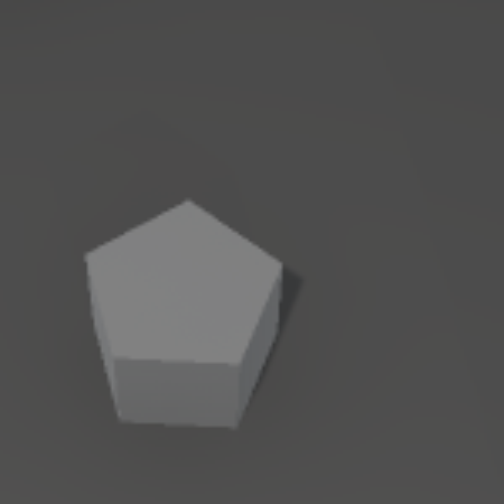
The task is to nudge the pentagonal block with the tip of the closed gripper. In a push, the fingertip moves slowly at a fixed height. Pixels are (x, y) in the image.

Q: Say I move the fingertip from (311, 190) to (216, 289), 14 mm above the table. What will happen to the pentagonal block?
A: It slides along with almost no turn.
